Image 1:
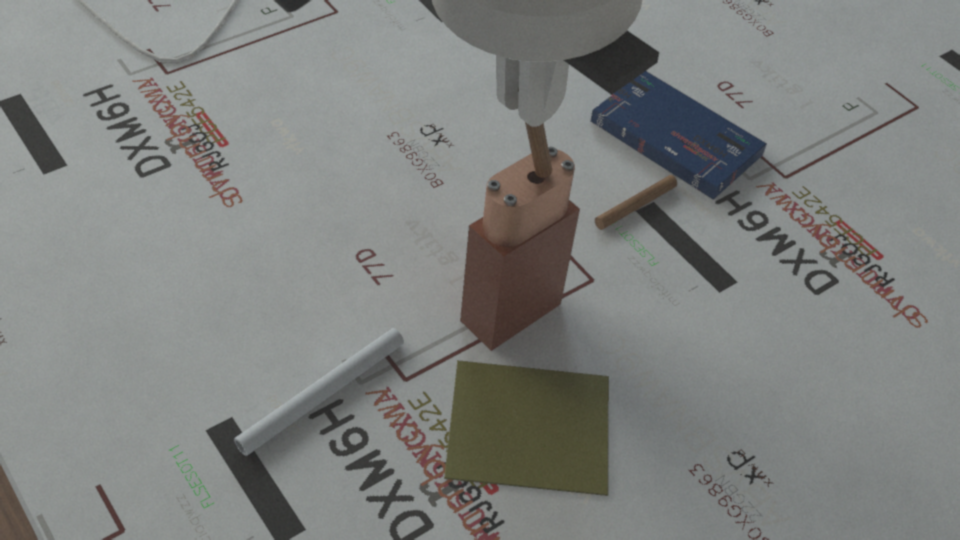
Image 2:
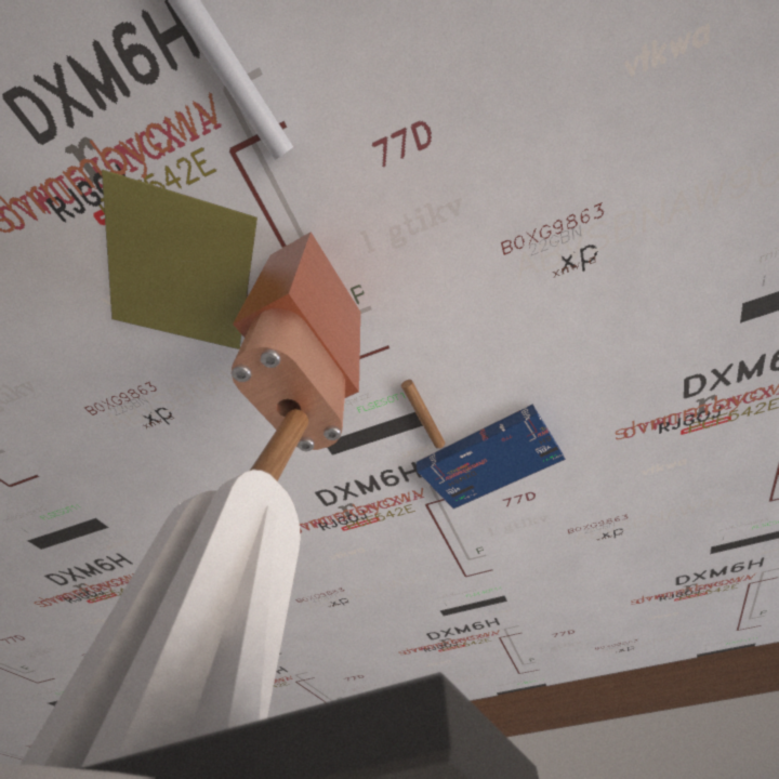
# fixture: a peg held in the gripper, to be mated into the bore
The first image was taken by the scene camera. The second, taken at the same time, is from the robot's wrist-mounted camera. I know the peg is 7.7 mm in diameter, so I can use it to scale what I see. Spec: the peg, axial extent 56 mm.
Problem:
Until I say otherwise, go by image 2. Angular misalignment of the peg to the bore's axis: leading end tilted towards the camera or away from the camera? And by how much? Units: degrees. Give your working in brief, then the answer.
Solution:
Leading end at [296, 420]
30 mm back along its center line: [267, 469]
If it were straight, that would be at [282, 492]
The difference has a component of 16.4 px towards the camera
At about 2.48 px/mm, that's 16.4 / 2.48 = 6.6 mm
Its tail end leans asin(6.6 / 30) = 13° that way, so its leading end points away from the camera
Answer: away, 13°
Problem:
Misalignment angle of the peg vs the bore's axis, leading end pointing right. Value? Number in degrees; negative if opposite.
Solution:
10
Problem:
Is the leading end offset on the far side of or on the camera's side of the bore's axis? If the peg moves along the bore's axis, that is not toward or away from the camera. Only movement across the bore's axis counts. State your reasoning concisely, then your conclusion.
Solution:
Image 2: leading end at [296, 420], bore at [288, 408]
Image 1: leading end at [543, 170], bore at [536, 177]
Let g be the gap along the axis, d the offset away from image 2's camera, and s the offset to the right in image 2
s ≈ 3.4 mm
In image 2 it looks 3.2 mm out along the axis: 0.65 g + 0.76 d - 0.01 s = 3.2
In image 1 it looks 2.9 mm across the axis (right is positive): 1.0 d - 0.08 s = 2.9
Solving: g = 1.3 mm, d = 3.2 mm
Answer: far side
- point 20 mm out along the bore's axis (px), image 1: [541, 144]
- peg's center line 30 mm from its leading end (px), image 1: [535, 128]
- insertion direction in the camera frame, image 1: [-0.07, 0.64, 0.77]
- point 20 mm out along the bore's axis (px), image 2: [278, 452]
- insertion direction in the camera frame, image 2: [-0.05, -0.60, 0.80]
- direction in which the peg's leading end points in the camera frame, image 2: [0.05, -0.37, 0.93]
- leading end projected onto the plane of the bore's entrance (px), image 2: [297, 417]
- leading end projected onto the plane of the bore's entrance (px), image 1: [543, 172]
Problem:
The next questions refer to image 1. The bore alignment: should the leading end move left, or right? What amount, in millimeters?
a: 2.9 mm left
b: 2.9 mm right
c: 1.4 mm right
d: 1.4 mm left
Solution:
a
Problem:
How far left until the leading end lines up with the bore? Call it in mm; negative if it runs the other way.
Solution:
2.9
